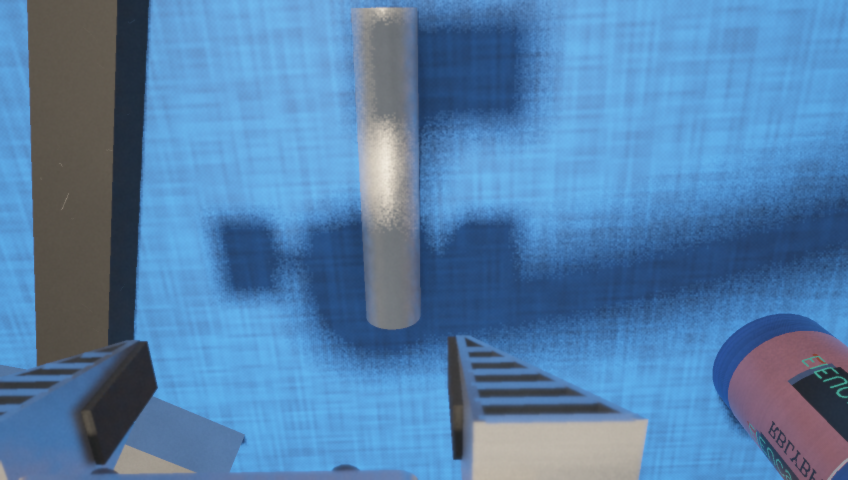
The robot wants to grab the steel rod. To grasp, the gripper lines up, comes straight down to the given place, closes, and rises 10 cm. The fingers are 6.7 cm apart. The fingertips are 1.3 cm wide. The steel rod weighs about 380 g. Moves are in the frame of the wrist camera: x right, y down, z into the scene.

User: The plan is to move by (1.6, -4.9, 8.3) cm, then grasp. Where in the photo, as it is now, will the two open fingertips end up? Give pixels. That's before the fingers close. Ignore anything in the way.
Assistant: (299, 183) and (480, 180)

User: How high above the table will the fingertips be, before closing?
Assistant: 1.8 cm

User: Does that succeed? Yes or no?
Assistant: No
